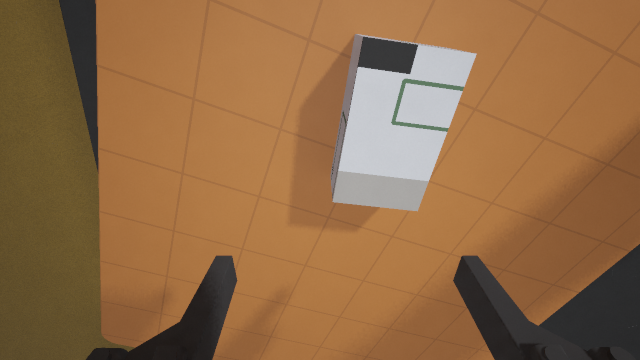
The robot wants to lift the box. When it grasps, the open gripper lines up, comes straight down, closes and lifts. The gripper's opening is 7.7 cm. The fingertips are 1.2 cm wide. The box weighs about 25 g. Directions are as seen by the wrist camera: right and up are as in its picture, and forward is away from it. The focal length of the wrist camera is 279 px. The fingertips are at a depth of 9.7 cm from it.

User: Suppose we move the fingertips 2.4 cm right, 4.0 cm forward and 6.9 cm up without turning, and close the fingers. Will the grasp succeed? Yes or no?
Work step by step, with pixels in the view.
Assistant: Open fingertips: [309, 101] and [466, 101]
Their height above the table: 1.0 cm
Way in: clear.
The fingers overlap it by 1.9 cm from their tips.
Width at the pads: 4.6 cm
Once gripped, the pads press on it about 5° from head-on.
Weight: about 25 g
Center of mass: [388, 127], 1.2 cm horizontally from the middle of where it's gripped
The pads can hold that.
Answer: Yes

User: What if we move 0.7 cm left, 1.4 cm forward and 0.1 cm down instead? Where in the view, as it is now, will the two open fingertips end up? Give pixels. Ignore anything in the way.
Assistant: [226, 259] and [421, 259]

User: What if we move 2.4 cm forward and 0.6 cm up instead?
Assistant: [251, 237] and [430, 237]
